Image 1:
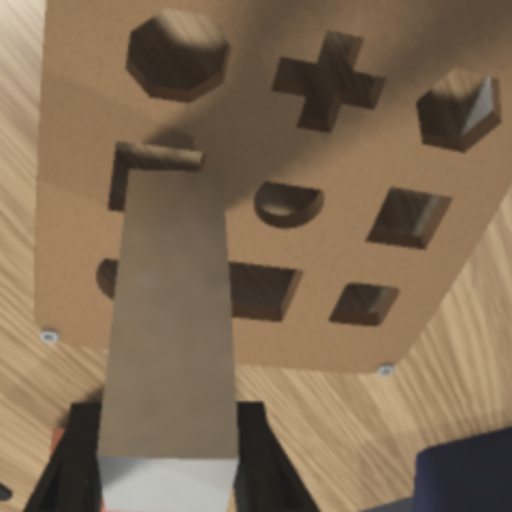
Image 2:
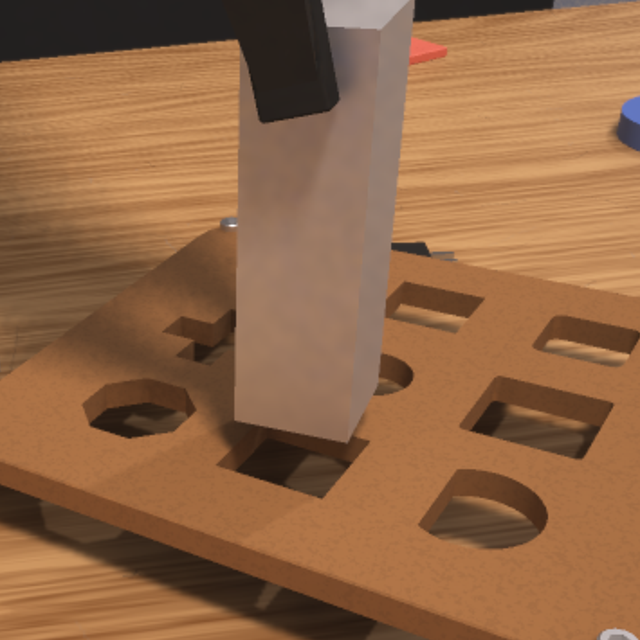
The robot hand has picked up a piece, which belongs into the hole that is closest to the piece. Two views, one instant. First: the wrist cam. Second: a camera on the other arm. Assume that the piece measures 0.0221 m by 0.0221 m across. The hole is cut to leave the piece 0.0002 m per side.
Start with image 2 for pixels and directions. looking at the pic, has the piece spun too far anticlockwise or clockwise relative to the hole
anticlockwise
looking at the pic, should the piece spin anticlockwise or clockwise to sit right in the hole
clockwise
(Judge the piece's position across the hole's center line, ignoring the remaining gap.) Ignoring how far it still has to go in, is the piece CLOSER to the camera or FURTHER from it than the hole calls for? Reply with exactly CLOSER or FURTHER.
FURTHER
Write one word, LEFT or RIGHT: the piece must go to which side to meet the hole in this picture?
LEFT
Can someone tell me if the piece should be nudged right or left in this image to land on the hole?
It should be nudged left.
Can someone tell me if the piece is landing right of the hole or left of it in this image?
It's landing right of it.
